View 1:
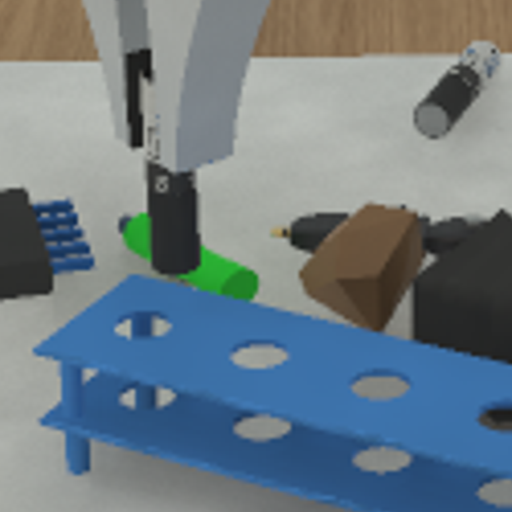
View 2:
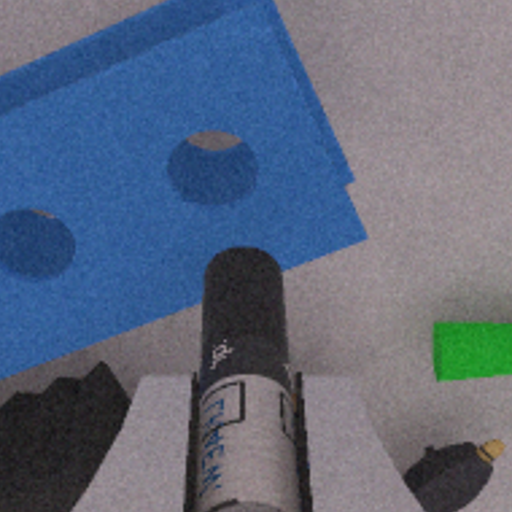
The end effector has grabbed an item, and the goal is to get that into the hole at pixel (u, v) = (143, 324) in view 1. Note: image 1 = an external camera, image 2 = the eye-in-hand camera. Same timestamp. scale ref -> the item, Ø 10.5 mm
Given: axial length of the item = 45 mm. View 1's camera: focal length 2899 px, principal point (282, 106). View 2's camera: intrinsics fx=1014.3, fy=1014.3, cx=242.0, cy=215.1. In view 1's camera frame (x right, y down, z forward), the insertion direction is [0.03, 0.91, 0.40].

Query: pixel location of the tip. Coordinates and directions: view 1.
(176, 265)
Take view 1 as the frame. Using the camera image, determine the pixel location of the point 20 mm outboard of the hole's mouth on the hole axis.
(138, 238)
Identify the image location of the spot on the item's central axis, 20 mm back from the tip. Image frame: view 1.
(171, 179)
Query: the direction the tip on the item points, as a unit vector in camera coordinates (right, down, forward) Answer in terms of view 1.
[0.03, 0.91, 0.40]
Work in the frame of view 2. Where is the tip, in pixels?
(243, 277)
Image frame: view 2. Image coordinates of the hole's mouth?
(213, 171)
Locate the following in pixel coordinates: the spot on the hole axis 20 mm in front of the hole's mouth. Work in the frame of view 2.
(210, 253)
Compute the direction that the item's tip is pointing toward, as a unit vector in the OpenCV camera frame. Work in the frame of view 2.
[-0.01, -0.51, 0.86]
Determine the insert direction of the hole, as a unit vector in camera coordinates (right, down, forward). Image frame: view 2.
[-0.01, -0.51, 0.86]
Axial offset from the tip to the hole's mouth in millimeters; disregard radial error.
9 mm
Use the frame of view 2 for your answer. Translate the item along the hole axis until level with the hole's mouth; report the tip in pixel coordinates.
(242, 243)
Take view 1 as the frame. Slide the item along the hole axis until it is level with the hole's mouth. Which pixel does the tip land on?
(178, 301)
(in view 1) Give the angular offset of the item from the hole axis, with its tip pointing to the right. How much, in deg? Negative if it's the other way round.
0
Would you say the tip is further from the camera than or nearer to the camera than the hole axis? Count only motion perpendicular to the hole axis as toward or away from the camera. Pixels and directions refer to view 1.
Further
